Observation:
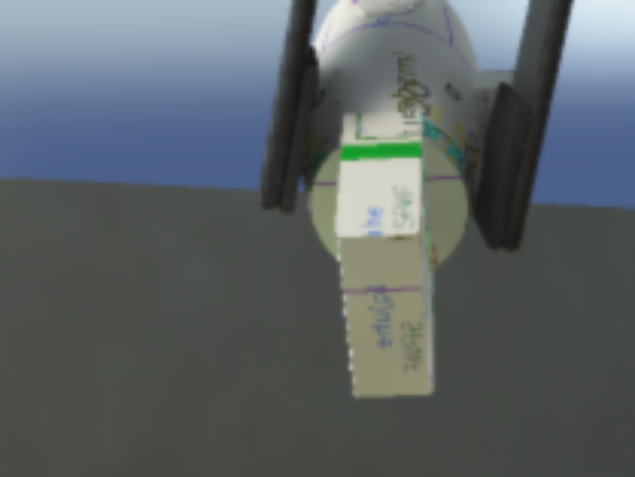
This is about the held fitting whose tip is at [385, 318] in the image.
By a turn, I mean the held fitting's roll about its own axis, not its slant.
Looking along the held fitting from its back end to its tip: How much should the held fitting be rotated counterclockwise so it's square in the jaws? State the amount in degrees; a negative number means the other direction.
16

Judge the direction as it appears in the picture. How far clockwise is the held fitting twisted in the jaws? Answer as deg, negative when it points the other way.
-16
